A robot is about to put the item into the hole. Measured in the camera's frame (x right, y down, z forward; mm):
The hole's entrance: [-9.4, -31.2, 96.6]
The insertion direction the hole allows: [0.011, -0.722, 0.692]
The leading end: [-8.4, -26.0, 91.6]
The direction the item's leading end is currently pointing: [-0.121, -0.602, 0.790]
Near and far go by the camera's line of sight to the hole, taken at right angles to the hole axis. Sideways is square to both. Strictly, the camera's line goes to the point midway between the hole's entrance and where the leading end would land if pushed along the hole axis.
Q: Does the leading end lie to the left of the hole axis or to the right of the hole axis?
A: Right

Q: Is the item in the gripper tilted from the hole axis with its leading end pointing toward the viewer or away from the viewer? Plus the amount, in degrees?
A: Away, 10°

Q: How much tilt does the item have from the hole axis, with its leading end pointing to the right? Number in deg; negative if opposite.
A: -6
